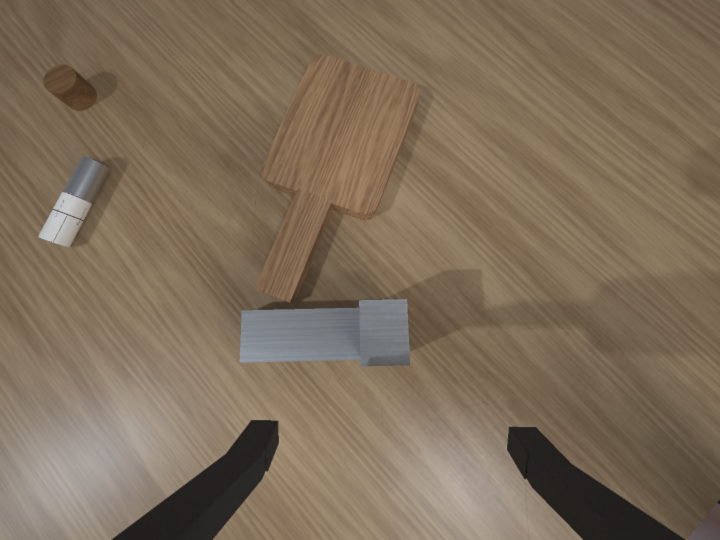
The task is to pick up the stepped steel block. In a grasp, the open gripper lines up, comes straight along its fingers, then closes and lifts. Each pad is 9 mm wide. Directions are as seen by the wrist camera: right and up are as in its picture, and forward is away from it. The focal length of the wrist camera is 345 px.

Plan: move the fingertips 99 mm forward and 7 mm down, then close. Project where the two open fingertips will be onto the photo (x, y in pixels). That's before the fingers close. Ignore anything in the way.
(314, 371) and (441, 374)

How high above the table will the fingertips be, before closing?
12 mm

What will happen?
The fingers miss it, and close on air.

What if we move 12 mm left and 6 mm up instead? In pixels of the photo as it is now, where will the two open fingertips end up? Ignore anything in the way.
(244, 415) and (473, 421)

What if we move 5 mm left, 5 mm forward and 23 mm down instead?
(269, 485) and (489, 492)

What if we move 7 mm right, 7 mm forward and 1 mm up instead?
(302, 421) and (519, 426)

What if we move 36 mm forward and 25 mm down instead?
(297, 448) and (474, 453)

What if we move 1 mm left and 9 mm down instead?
(276, 457) and (505, 464)

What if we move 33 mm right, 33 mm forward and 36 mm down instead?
(367, 477) and (548, 482)

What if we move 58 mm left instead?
(118, 431) and (345, 438)
